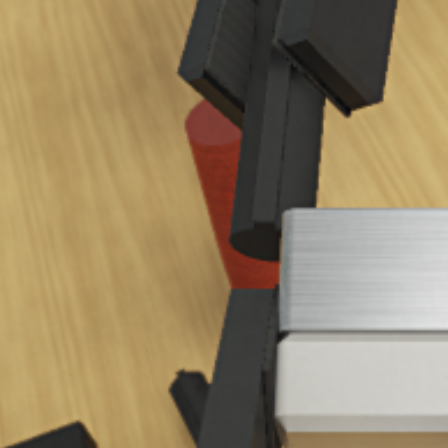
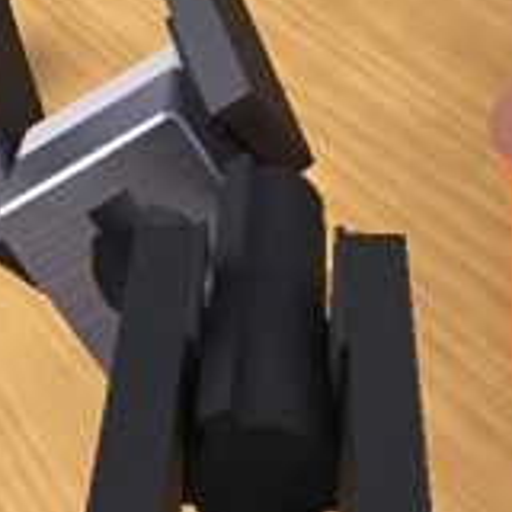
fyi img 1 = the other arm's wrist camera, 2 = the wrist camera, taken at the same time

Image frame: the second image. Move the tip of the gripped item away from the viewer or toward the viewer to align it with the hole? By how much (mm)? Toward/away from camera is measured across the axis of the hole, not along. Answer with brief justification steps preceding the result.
The second image: tip at [271, 214], hole at [150, 264]
The first image: tip at [271, 245], hole at [378, 250]
Let g be the gap along the axis, d the offset away from the second image's camera, and s the offset to the right in the second image
s ≈ 11.2 mm
In the second image it looks -6.0 mm out along the axis: 0.43 g + 0.9 d - 0.08 s = -6.0
In the first image it looks 0.5 mm out along the axis: 0.92 g - 0.32 d - 0.23 s = 0.5
Solving: g = 1.2 mm, d = -6.2 mm
Answer: Away, 6.2 mm
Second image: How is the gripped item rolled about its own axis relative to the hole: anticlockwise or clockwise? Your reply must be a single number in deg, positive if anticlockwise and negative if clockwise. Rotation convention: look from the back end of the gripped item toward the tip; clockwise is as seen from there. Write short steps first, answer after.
Across its tip, its midline runs from [225, 236] to [318, 191]
Matched to the hole, that would run from [226, 239] to [317, 189]
So it's rolled about 3° clockwise
Answer: -3
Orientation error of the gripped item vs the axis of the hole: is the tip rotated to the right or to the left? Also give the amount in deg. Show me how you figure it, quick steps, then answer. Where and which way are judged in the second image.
Tip at [271, 214]
30 mm back along its center line: [264, 385]
If it were straight, that would be at [278, 372]
The difference has a component of 12.8 px to the left
At about 13.29 px/mm, that's 12.8 / 13.29 = 1.0 mm
Its back end leans asin(1.0 / 30) = 2° that way, so its tip points to the right
Answer: Right, 2°
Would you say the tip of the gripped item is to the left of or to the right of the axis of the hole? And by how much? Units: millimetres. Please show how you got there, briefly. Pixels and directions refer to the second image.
Tip at [271, 214], hole at [150, 264]
Gap along the axis ≈ 1.1 mm
Pushed straight in, it lands at [271, 209]
Its miss has a component of 118.4 px to the right
Scale that way ≈ 10.59 px/mm
Offset = 118.4 / 10.59 = 11.2 mm
Answer: Right, 11.2 mm
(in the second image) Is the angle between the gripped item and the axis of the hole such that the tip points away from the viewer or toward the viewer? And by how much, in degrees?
Toward, 2°
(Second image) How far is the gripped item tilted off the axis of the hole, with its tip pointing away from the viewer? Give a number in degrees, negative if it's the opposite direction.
-2
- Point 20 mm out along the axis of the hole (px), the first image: [378, 102]
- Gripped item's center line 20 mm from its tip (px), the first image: [285, 101]
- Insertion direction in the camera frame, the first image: [0.00, 0.89, -0.45]
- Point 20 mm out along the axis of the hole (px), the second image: [136, 366]
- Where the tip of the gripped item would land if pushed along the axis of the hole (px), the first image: [270, 254]
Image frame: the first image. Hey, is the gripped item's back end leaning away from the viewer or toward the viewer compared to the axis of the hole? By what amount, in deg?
Away, 1°
